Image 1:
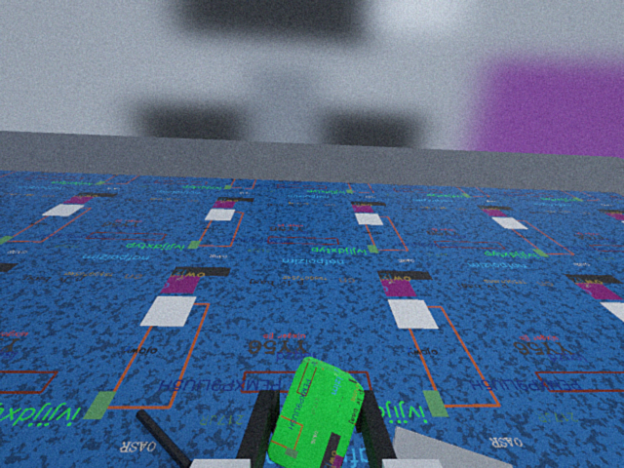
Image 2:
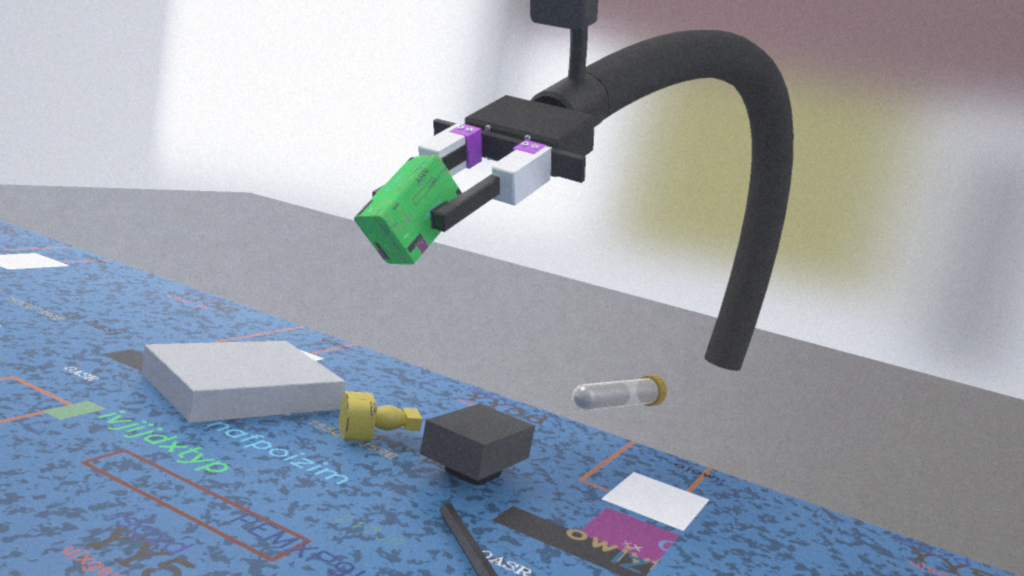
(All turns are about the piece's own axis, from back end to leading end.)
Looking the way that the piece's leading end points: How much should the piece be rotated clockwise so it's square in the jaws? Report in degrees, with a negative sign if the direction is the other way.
-21
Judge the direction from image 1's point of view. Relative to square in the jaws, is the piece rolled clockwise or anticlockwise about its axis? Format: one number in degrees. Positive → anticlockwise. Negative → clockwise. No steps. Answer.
-21
